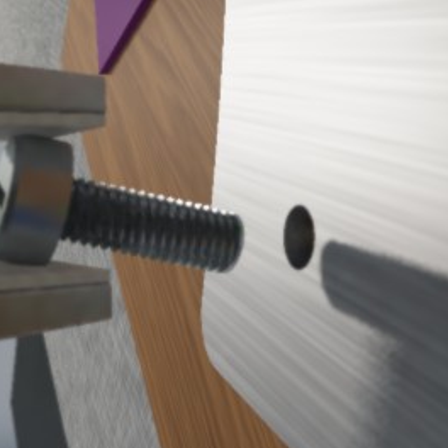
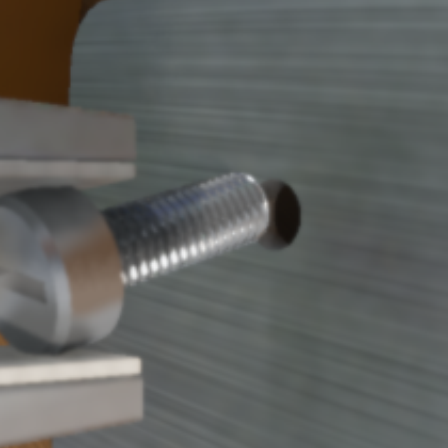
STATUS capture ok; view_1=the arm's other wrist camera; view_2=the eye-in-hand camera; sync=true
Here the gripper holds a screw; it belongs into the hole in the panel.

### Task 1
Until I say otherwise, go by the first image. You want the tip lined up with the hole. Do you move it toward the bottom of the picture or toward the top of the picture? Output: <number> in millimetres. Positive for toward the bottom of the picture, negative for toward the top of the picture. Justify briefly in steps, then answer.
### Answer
Tip at (230, 243), hole at (298, 237)
Gap along the axis ≈ 8.3 mm
Pushed straight in, it lands at (287, 243)
Its miss has a component of 6.2 px toward the bottom of the picture
Scale that way ≈ 7.8 px/mm
Offset = 6.2 / 7.8 = 0.8 mm
=> -0.8
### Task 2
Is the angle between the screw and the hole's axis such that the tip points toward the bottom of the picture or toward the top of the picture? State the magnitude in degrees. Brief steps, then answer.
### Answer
Tip at (230, 243)
20 mm back along its center line: (80, 211)
If it were straight, that would be at (75, 243)
The difference has a component of 31.9 px toward the top of the picture
At about 8.47 px/mm, that's 31.9 / 8.47 = 3.8 mm
Its tail end leans asin(3.8 / 20) = 11° that way, so its tip points toward the bottom of the picture
=> Down, 11°
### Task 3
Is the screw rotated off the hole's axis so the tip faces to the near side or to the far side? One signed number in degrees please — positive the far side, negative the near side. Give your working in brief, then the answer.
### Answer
If it were straight, the screw would be seen about 66° from end-on
It's seen about 63° from end-on
Its tail end leans 66 - 63 = 3° to the near side, so its tip points to the far side
=> 3
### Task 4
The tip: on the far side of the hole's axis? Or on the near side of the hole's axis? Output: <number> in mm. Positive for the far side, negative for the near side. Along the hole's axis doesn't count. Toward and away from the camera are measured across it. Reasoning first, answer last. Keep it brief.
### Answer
The first image: tip at (230, 243), hole at (298, 237)
The second image: tip at (243, 206), hole at (273, 214)
Let g be the gap along the axis, d the offset away from the first image's camera, and s the offset downward in the first image
s ≈ 0.8 mm
In the first image it looks 8.7 mm out along the axis: 0.87 g + 0.5 d = 8.7
In the second image it looks 3.2 mm out along the axis: 0.65 g - 0.76 d + 0.06 s = 3.2
Solving: g = 8.3 mm, d = 3.0 mm
=> 3.0
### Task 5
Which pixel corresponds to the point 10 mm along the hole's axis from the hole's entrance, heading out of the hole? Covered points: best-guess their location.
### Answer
(227, 237)
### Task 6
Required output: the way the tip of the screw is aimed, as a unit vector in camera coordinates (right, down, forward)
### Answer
[0.96, 0.21, 0.20]
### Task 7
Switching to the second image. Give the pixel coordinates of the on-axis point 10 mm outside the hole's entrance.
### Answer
(214, 217)
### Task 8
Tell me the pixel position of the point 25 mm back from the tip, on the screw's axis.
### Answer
(56, 266)
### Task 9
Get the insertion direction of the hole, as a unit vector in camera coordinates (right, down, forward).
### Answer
[0.81, -0.06, 0.58]
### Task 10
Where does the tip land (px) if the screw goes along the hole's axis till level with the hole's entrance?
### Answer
(292, 205)
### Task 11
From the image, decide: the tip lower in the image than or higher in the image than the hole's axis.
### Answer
Higher
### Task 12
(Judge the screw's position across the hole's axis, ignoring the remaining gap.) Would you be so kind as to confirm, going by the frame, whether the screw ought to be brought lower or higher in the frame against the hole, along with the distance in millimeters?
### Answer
Lower, 1.0 mm
